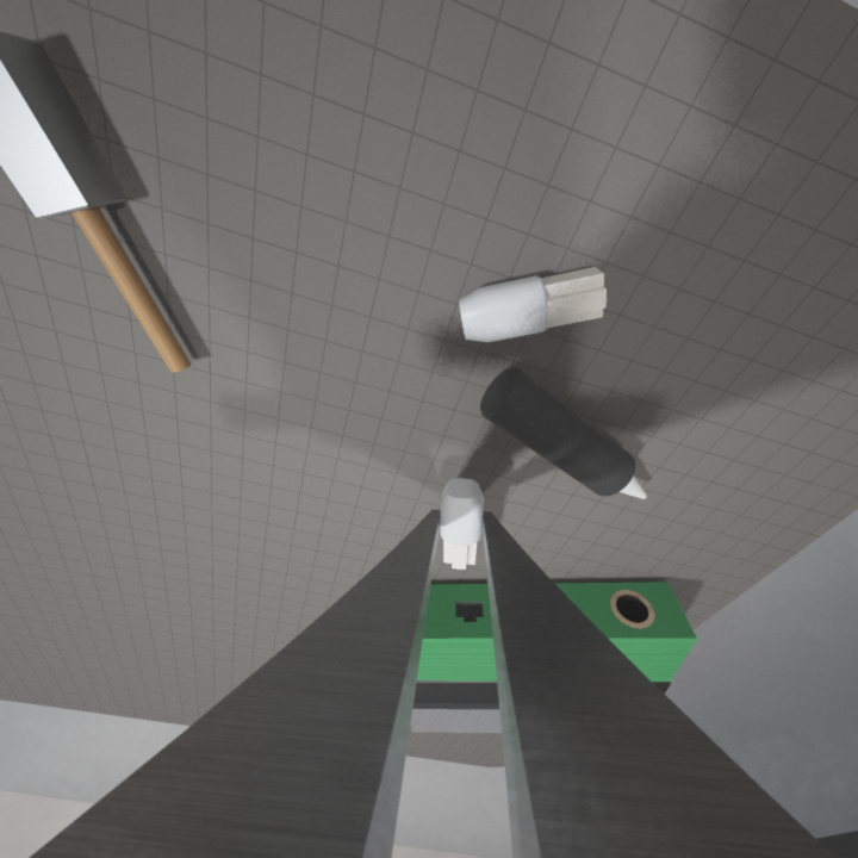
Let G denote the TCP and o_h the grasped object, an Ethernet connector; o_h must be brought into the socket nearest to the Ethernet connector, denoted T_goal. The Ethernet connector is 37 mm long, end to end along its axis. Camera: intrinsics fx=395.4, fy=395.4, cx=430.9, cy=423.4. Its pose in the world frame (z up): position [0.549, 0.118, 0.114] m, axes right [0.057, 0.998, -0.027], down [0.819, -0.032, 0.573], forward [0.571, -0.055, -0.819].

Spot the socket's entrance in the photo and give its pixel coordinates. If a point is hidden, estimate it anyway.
[469, 609]
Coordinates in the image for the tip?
[459, 556]
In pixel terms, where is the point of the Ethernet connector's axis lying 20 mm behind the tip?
[461, 522]
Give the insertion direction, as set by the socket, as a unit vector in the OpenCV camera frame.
[0.06, 0.82, 0.57]
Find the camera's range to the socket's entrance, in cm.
19.7 cm
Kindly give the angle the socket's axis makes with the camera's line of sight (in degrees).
30
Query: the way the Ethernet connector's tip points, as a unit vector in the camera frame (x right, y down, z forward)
[0.01, 0.80, 0.61]
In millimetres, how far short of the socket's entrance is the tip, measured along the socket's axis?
42.6 mm
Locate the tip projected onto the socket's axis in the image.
[469, 548]
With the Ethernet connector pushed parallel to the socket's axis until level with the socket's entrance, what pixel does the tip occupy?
[461, 616]
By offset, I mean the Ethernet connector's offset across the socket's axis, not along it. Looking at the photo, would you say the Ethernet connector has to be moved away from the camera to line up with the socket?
Yes
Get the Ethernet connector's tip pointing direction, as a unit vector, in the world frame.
[1.00, -0.04, -0.04]
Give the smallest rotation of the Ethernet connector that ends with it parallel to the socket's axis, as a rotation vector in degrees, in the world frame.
[0, -2, 3]
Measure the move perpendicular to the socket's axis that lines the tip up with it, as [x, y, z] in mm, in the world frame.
[0.0, 3.8, -3.4]
